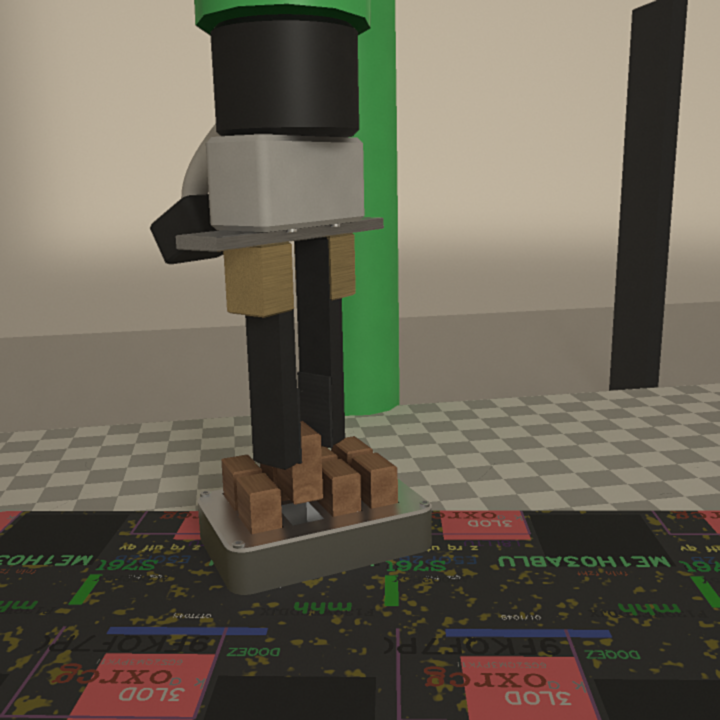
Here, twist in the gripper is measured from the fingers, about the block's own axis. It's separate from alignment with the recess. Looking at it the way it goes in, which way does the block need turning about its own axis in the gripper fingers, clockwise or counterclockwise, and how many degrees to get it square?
31.5° counterclockwise
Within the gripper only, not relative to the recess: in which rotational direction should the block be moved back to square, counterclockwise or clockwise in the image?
Counterclockwise
